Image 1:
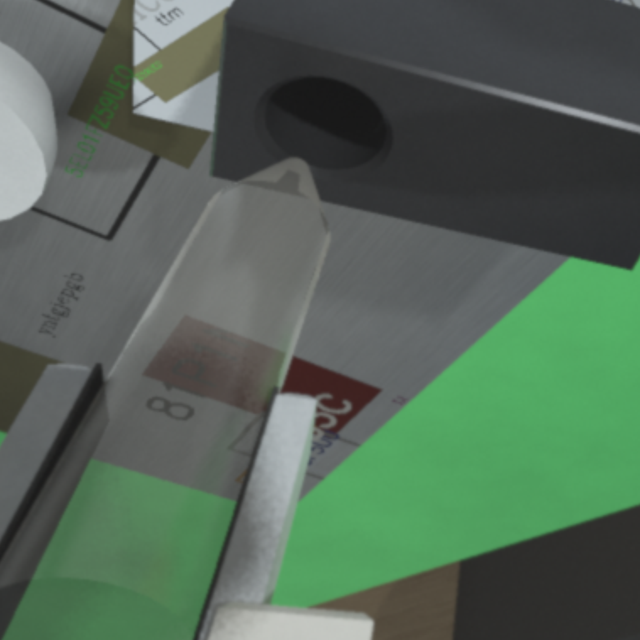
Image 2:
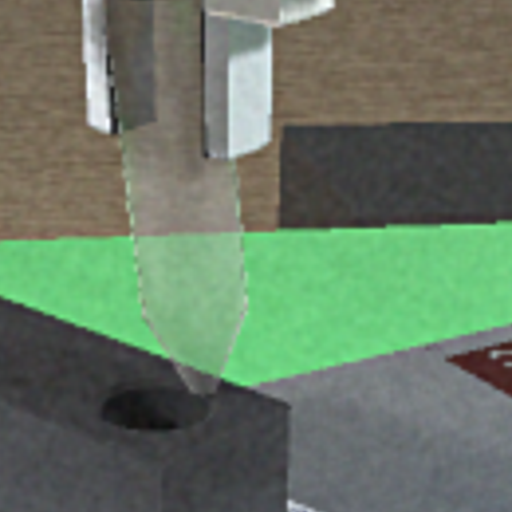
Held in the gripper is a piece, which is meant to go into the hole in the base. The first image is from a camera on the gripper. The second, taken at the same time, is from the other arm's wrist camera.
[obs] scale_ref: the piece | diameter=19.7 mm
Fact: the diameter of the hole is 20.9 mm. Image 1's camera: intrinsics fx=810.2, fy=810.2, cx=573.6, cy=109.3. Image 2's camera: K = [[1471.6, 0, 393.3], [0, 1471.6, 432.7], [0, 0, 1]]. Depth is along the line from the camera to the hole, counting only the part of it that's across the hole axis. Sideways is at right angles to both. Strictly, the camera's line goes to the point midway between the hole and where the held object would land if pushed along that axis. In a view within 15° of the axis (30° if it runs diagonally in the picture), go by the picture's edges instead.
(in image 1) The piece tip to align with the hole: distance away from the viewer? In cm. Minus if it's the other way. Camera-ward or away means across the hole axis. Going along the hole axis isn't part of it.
-1.00

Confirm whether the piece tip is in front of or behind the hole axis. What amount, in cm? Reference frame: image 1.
behind, 1.00 cm

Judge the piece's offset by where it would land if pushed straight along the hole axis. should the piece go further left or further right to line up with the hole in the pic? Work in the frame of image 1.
further right

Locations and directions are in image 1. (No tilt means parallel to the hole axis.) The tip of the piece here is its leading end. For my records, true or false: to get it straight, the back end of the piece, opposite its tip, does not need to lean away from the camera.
False
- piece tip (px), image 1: (295, 169)
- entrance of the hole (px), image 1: (324, 130)
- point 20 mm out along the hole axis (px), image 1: (293, 214)
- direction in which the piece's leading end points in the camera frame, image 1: [-0.05, -0.50, 0.87]
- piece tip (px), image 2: (203, 388)
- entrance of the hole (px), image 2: (155, 403)
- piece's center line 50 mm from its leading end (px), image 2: (178, 146)
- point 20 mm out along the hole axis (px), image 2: (154, 305)
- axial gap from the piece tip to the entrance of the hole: 0.11 cm
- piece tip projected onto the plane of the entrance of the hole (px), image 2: (203, 393)
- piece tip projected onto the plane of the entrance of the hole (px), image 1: (296, 165)

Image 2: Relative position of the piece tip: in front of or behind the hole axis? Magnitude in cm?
behind, 0.48 cm

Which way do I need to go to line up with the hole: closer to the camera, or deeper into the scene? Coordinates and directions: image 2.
Closer to the camera.
